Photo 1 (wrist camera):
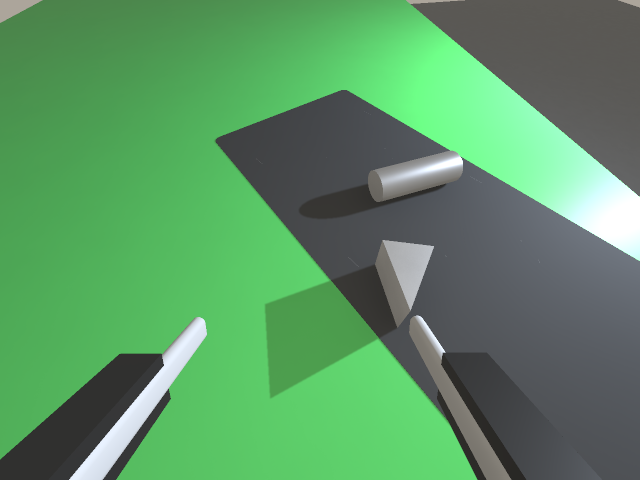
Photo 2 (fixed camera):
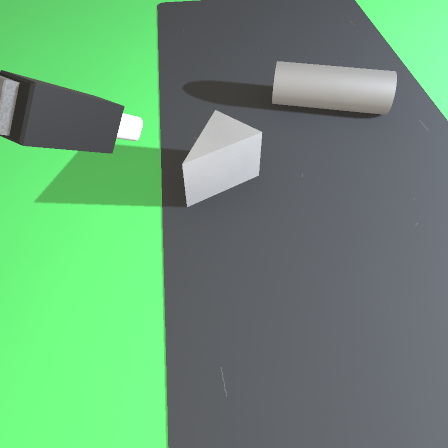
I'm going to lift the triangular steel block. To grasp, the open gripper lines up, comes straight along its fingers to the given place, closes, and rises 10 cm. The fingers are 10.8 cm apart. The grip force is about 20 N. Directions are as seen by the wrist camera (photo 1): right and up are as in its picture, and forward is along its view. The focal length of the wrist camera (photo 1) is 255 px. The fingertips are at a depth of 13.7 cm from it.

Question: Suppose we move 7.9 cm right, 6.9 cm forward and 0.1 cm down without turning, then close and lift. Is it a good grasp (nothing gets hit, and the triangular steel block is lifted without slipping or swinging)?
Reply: Yes.
